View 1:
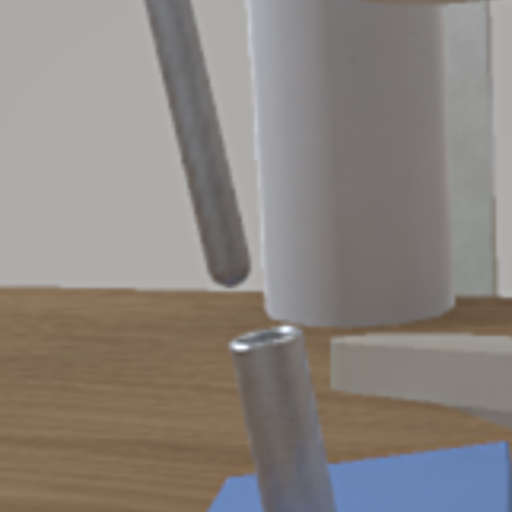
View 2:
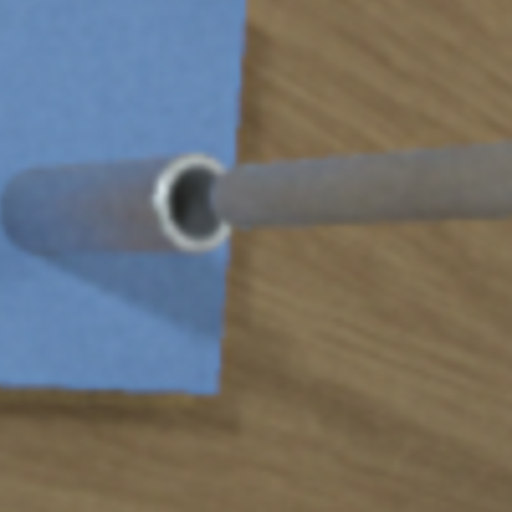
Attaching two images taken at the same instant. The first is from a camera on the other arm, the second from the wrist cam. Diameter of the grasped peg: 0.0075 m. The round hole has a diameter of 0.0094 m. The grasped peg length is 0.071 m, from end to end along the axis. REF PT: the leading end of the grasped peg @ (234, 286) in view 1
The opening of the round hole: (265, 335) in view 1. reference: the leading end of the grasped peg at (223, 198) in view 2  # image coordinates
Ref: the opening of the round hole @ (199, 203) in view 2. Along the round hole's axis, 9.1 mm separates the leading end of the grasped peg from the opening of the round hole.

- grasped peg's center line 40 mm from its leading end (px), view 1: (179, 49)
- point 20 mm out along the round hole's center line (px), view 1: (242, 218)
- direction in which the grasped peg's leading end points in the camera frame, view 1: [0.23, 0.97, 0.11]
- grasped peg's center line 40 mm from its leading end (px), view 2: (464, 183)
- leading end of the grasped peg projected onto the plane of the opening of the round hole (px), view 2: (176, 201)
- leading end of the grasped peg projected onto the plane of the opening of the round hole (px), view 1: (244, 339)
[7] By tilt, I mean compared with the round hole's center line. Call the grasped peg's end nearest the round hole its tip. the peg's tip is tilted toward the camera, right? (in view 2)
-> no
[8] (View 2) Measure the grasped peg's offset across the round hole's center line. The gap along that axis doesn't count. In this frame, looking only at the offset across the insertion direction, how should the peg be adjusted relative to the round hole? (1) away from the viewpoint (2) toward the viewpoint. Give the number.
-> 1
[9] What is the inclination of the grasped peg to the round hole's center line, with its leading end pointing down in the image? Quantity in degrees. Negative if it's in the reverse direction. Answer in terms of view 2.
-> 0.4
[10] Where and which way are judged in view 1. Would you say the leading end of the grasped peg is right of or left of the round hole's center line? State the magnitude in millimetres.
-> left, 4 mm
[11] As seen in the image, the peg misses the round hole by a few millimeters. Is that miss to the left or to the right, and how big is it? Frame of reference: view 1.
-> To the left, 4 mm
